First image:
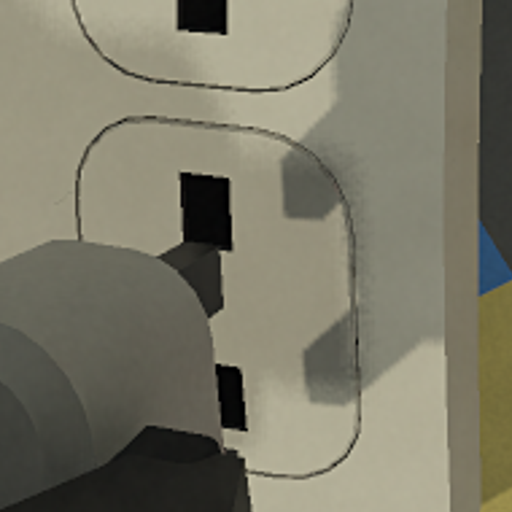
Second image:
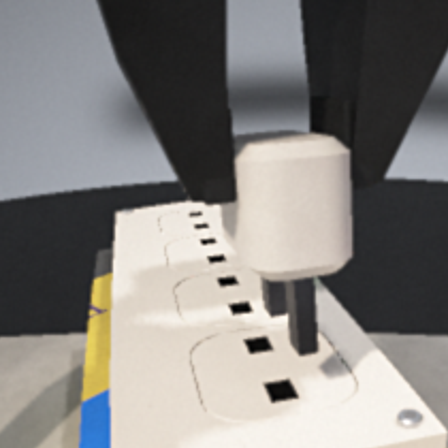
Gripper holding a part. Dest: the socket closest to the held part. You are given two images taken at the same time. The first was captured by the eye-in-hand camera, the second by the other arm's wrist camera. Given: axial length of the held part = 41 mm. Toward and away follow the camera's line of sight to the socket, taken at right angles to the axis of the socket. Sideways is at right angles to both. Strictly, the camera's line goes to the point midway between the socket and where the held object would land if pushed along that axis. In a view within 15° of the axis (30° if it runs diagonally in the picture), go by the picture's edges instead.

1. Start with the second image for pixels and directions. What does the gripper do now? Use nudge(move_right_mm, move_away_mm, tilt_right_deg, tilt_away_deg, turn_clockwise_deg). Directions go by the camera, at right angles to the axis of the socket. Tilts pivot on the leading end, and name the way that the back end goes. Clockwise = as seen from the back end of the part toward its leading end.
nudge(-4.7, 2.2, 2, -3, 2)
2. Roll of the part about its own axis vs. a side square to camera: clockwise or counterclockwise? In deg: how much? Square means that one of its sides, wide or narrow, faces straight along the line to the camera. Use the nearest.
14 deg counterclockwise
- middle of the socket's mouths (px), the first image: (212, 307)
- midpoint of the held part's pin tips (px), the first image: (214, 376)
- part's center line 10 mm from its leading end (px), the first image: (171, 414)
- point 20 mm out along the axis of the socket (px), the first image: (130, 382)
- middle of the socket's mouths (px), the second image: (268, 366)
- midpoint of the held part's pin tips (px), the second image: (288, 329)
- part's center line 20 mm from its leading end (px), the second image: (281, 238)
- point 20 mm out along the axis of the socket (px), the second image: (264, 282)
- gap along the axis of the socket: 9.8 mm
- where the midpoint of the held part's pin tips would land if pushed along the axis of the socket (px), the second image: (290, 369)
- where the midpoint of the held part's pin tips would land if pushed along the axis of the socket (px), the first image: (248, 339)
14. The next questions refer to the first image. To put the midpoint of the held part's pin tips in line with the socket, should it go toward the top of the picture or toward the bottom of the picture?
up
